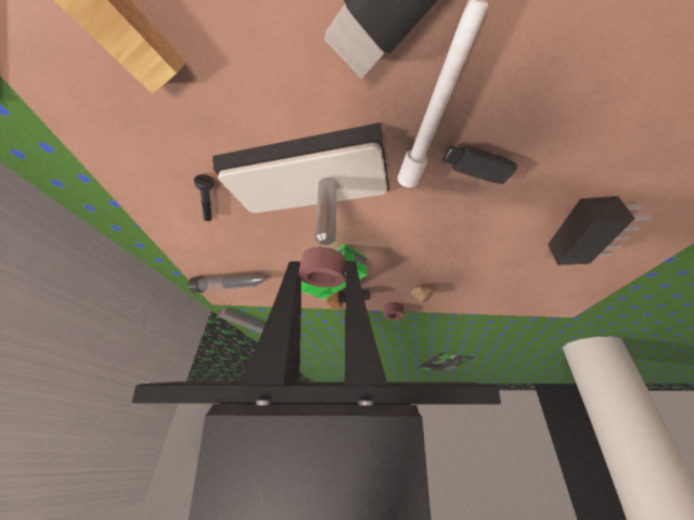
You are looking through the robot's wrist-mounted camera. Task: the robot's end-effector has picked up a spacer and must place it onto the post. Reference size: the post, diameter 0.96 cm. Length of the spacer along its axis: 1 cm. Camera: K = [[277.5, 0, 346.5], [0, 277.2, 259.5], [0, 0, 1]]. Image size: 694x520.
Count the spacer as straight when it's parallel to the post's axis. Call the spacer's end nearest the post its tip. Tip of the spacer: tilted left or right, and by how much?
Right by 5°
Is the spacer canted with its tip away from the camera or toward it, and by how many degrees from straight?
Tip away from the camera, 4°
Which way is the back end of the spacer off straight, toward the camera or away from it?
Toward the camera, by 4°.
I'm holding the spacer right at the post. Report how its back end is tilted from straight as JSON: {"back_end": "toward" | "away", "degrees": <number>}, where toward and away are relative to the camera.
{"back_end": "toward", "degrees": 4}
